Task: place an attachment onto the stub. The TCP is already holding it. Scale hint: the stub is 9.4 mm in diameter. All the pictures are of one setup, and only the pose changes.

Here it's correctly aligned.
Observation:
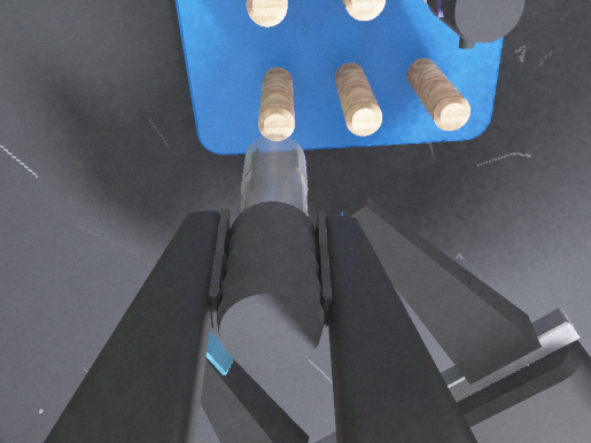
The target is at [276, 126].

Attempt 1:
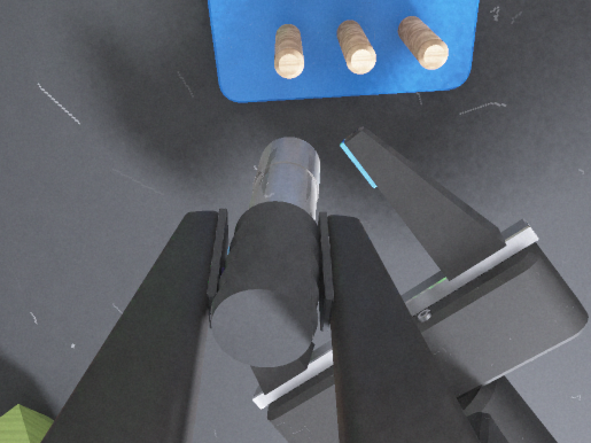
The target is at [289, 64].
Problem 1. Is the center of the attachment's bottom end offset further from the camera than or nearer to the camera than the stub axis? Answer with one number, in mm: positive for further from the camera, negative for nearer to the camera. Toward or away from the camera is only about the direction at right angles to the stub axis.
6

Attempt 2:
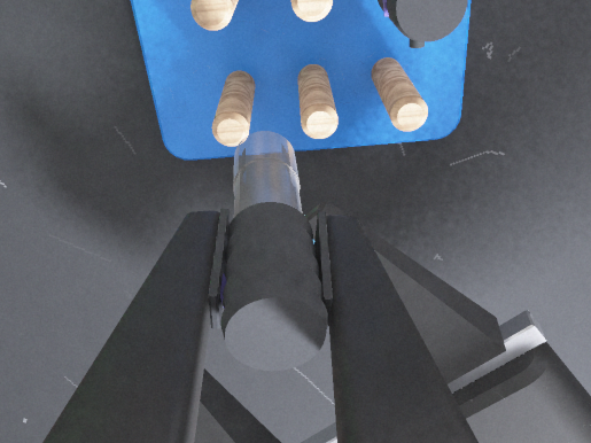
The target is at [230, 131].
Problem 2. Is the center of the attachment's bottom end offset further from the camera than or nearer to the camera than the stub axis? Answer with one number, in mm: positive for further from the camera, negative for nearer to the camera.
-3

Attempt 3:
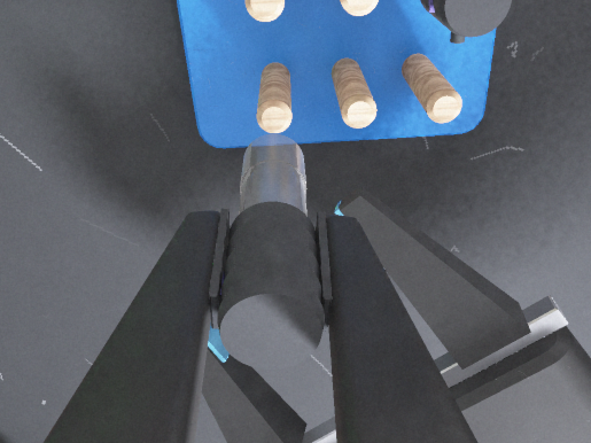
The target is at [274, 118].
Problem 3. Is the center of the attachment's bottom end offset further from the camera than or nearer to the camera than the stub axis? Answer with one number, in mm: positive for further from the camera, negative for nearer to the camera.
0

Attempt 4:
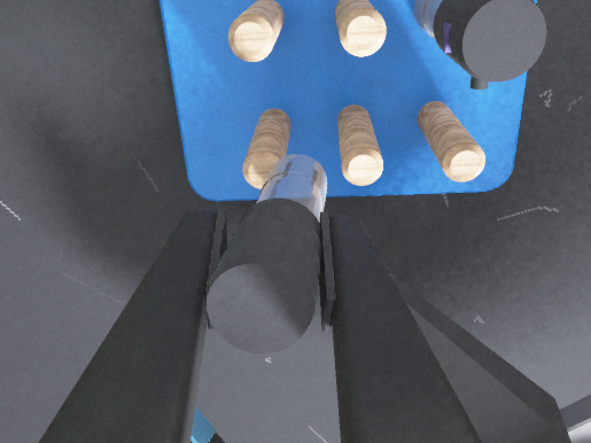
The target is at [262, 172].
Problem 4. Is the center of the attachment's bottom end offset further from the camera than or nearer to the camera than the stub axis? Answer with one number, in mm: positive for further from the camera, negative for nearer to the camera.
1

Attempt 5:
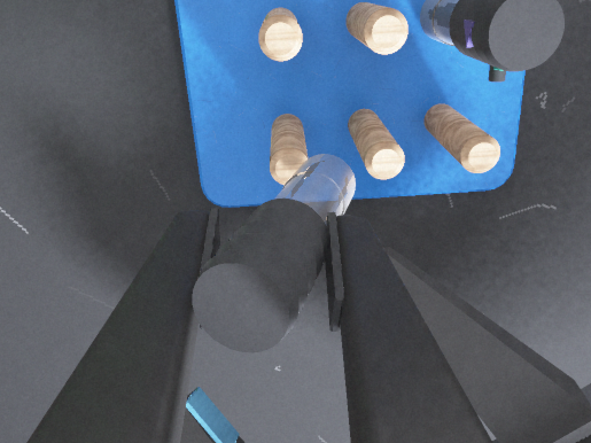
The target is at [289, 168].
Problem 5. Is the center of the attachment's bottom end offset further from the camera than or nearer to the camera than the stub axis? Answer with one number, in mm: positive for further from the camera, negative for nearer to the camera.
2

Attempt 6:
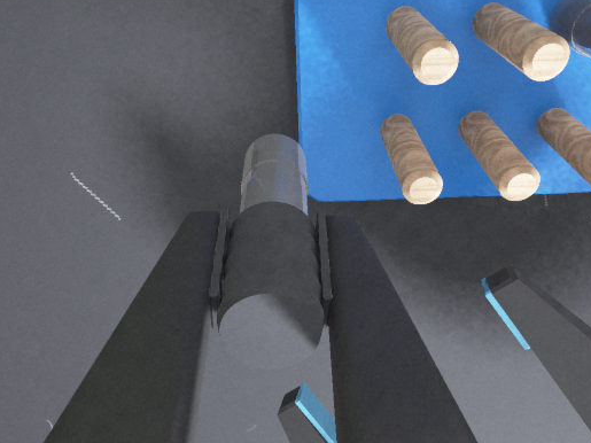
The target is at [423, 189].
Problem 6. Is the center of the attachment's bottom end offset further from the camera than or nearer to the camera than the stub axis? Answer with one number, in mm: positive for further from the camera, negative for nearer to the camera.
-16

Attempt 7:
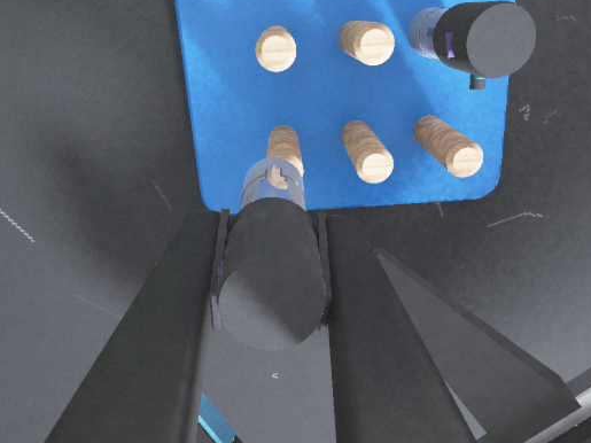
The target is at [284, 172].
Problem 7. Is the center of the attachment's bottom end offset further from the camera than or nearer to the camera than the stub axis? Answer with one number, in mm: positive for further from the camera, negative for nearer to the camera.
0
